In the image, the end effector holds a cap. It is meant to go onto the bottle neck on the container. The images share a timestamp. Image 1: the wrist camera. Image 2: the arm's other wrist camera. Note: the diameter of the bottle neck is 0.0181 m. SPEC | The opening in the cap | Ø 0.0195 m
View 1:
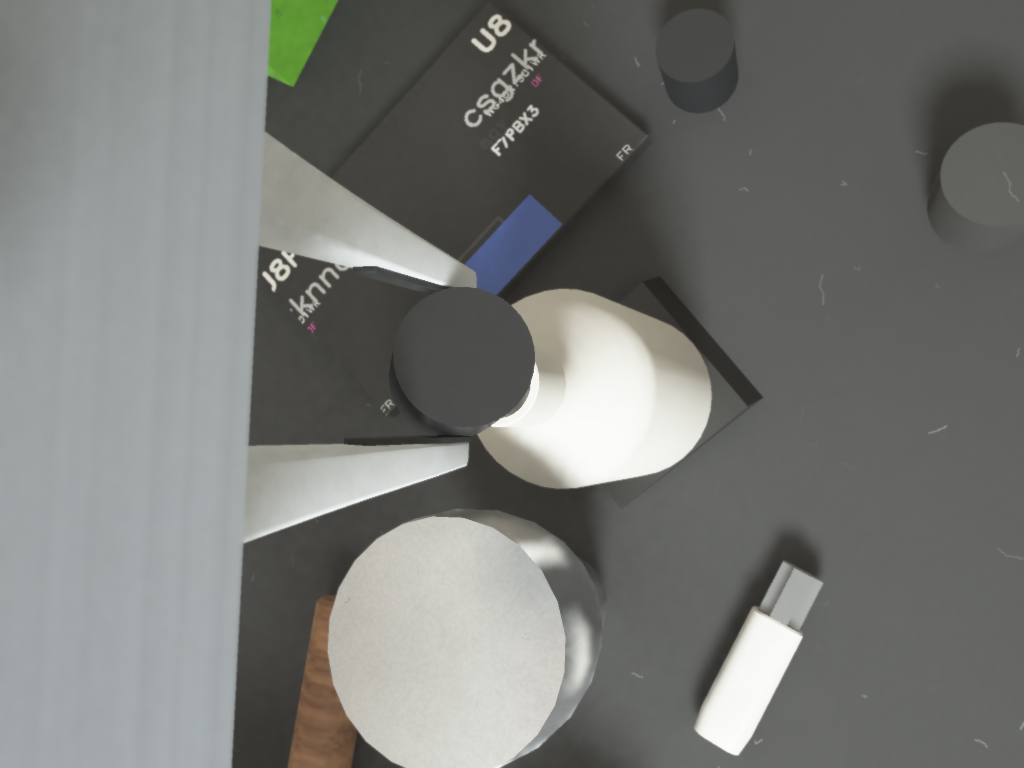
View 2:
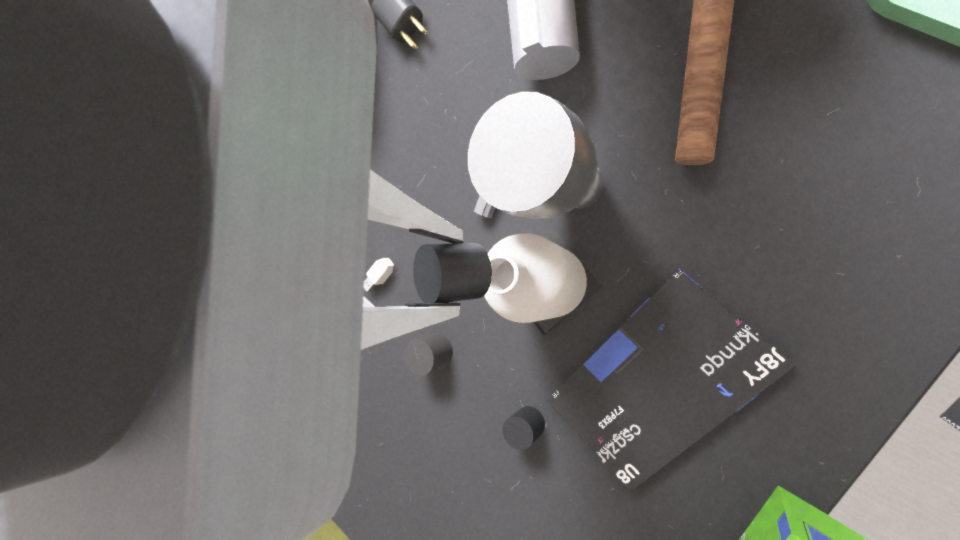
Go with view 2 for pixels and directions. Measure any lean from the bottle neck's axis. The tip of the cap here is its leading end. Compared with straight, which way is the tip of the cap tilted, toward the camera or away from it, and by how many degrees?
Toward the camera, 31°

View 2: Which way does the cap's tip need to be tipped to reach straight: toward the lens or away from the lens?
Away from the lens, by 31°.

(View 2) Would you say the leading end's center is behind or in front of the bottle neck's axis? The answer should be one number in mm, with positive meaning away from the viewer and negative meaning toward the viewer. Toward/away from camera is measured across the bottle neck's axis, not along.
+1.3

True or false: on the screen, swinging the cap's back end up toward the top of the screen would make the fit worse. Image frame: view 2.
False
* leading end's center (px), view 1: (451, 377)
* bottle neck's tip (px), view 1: (496, 381)
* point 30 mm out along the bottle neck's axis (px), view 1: (425, 374)
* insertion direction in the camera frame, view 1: [0.40, 0.04, 0.92]
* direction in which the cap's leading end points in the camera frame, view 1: [-0.16, 0.14, 0.98]
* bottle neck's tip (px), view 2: (498, 274)
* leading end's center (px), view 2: (475, 270)
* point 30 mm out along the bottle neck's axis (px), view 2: (471, 270)
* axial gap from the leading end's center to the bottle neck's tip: 22.7 mm
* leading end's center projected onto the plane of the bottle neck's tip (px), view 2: (496, 273)
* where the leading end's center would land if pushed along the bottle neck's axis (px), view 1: (502, 382)
